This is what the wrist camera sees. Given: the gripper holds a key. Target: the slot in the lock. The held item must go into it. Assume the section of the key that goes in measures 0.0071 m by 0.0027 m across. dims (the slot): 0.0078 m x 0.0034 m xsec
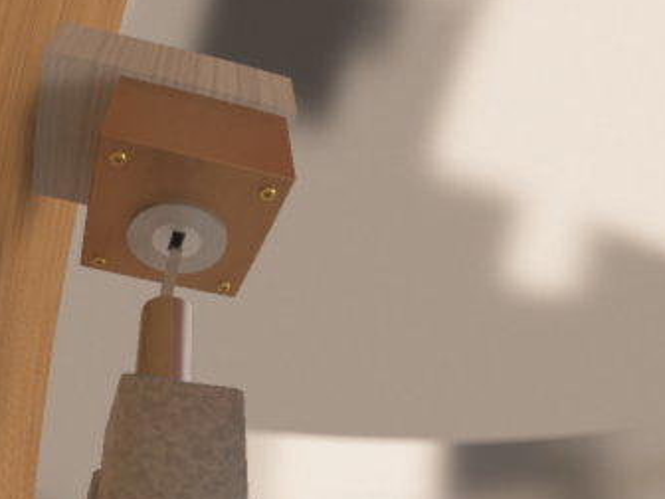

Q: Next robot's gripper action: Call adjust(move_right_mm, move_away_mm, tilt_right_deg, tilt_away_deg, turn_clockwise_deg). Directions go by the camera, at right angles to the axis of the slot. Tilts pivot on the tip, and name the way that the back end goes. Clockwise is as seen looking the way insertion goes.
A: adjust(-0.2, -0.8, 5, -3, 0)
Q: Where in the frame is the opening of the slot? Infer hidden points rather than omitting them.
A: x=176, y=241
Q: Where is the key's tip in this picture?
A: x=176, y=249
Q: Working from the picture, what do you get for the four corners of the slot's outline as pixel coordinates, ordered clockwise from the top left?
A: x=173, y=230, x=186, y=233, x=179, y=252, x=166, y=249
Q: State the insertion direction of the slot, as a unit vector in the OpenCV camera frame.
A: [0.02, -0.66, 0.75]
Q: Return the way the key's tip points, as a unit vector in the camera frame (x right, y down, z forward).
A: [0.12, -0.68, 0.72]
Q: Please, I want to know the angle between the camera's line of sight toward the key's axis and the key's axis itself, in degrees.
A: 51
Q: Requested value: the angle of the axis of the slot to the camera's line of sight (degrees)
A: 47
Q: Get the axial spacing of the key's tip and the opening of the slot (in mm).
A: 2
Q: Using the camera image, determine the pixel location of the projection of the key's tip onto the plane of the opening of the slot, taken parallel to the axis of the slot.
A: x=176, y=243
